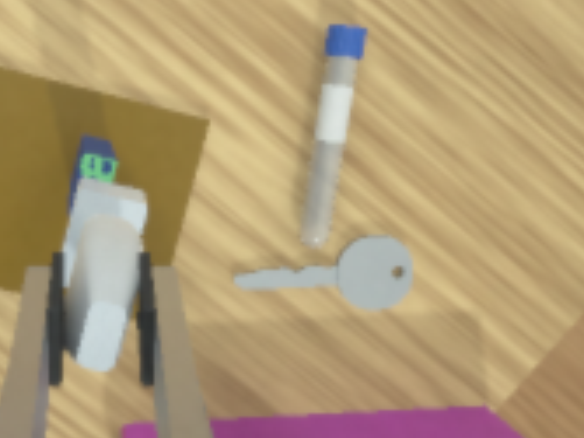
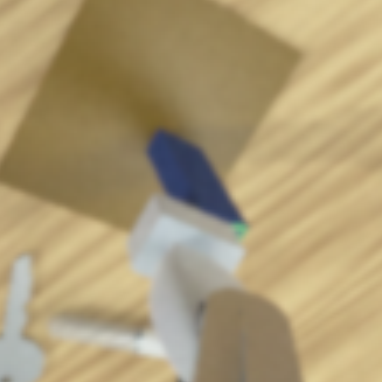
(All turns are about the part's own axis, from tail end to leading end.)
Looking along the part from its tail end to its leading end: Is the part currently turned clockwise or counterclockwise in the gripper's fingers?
clockwise
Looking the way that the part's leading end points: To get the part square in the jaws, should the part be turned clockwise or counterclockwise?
counterclockwise
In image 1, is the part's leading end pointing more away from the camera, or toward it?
away
